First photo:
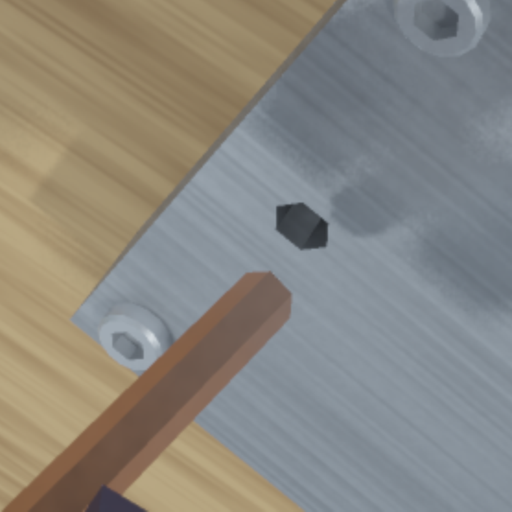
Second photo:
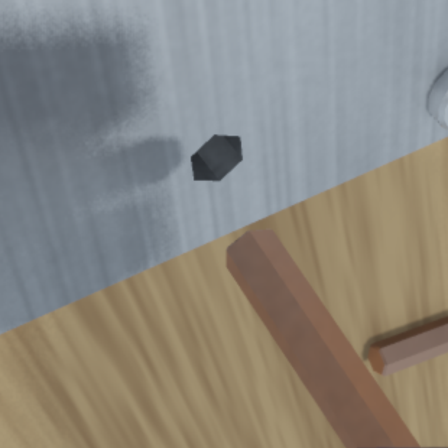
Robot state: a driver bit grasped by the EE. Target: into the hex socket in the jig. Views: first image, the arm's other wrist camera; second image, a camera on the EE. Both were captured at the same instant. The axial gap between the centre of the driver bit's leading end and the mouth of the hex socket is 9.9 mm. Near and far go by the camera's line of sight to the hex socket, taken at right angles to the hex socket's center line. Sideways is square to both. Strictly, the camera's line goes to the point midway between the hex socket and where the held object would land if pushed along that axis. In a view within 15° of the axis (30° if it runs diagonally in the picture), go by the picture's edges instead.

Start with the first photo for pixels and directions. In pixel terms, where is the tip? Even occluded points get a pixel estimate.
(270, 293)
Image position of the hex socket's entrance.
(301, 226)
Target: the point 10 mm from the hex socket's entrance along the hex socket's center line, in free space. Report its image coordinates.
(249, 307)
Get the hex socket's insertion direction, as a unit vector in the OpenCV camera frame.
[0.40, -0.50, 0.76]
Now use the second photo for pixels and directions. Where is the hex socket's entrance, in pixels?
(217, 158)
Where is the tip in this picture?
(247, 245)
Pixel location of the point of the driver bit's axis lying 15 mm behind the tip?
(346, 393)
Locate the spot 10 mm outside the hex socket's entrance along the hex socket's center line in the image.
(278, 235)
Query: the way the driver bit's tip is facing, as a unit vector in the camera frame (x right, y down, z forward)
[-0.55, -0.79, 0.27]
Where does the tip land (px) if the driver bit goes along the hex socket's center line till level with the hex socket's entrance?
(186, 167)
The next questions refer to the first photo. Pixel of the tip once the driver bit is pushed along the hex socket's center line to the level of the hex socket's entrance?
(321, 212)
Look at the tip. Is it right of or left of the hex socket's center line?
Right
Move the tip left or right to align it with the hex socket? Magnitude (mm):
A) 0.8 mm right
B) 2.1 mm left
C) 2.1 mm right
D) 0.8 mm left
D
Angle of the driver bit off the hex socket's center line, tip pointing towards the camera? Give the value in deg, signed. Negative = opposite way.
-2
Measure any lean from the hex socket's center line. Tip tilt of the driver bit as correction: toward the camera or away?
As correction, the tip should be tilted 2° toward the camera.
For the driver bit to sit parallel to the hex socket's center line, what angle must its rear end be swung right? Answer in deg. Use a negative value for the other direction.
9
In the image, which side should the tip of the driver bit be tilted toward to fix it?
Left
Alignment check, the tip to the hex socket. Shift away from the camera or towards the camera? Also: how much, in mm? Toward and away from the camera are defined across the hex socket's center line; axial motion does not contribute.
Away, 2.7 mm
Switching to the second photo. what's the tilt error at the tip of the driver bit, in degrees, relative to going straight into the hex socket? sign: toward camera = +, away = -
+9°
